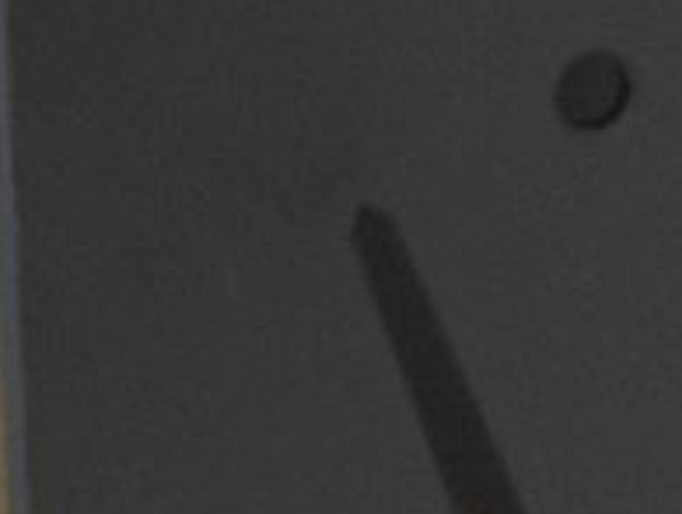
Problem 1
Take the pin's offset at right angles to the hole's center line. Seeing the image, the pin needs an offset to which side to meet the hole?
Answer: The right

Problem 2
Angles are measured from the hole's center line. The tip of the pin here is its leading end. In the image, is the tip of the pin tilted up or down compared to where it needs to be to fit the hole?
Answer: up

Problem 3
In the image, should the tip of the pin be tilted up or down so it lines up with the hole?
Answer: down

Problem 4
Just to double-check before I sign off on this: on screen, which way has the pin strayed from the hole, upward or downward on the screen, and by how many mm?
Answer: Downward, 4.6 mm

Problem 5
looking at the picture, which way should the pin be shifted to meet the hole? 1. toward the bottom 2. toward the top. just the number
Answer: 2

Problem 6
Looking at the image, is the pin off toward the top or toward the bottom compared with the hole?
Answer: It's off toward the bottom of the image.

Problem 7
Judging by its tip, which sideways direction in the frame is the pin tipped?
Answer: Right

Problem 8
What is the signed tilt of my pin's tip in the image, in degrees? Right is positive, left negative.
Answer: 5°

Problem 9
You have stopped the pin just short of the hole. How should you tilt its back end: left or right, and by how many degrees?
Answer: Right, 5°
